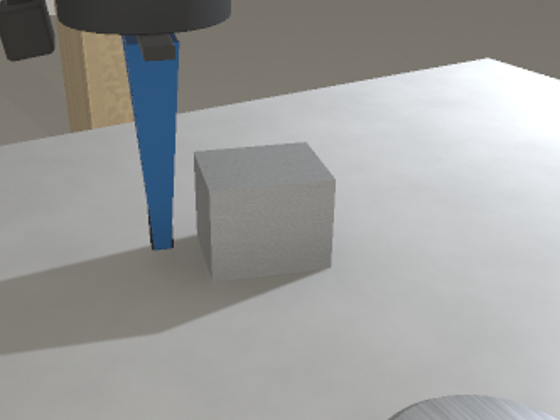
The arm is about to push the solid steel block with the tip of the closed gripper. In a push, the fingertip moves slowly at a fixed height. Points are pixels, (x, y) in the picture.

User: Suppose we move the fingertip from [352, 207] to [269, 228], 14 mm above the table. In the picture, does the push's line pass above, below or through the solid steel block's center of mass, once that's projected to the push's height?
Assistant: Through it

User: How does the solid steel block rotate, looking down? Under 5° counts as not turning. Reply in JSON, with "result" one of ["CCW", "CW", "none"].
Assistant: {"result": "none"}
